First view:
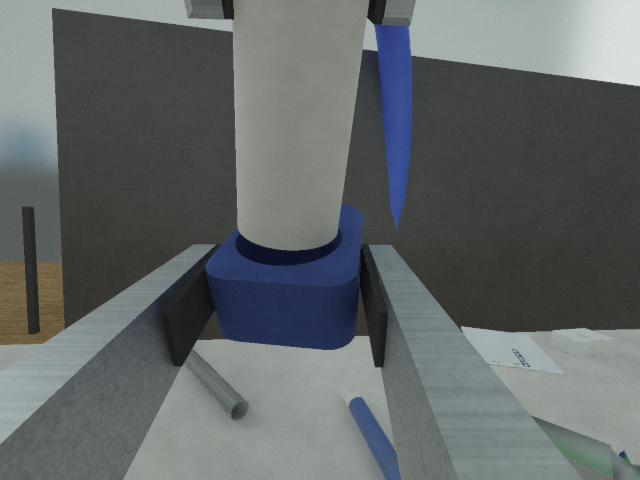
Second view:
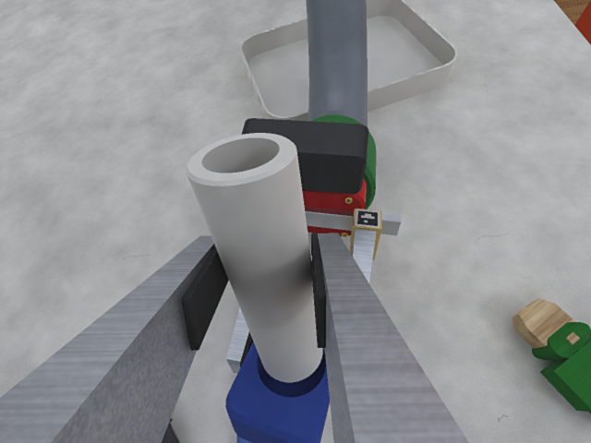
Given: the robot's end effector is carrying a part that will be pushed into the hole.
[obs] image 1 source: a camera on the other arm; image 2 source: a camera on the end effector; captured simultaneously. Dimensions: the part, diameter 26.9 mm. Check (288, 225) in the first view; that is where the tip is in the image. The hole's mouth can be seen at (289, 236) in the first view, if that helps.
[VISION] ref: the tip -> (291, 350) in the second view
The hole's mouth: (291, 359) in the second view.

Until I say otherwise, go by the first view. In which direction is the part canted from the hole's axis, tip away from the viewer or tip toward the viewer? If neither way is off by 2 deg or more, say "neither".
neither

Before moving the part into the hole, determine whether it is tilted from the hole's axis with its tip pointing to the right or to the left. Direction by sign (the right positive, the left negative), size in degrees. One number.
-7

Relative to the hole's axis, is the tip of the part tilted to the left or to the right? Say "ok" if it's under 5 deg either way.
Left
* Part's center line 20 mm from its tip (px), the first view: (292, 151)
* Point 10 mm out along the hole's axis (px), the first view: (286, 204)
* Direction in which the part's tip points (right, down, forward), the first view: [-0.10, 0.88, 0.47]
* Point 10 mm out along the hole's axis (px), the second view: (291, 348)
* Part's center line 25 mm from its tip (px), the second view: (283, 316)
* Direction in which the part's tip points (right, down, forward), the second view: [0.12, 0.78, 0.62]
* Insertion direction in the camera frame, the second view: [-0.01, 0.78, 0.63]
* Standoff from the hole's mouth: 4.5 mm
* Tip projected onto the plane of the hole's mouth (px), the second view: (291, 355)
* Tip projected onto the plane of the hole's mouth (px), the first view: (289, 240)

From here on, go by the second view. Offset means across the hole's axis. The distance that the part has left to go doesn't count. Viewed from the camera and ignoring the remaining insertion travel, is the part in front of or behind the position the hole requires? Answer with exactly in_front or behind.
behind

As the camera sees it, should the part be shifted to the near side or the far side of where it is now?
the near side
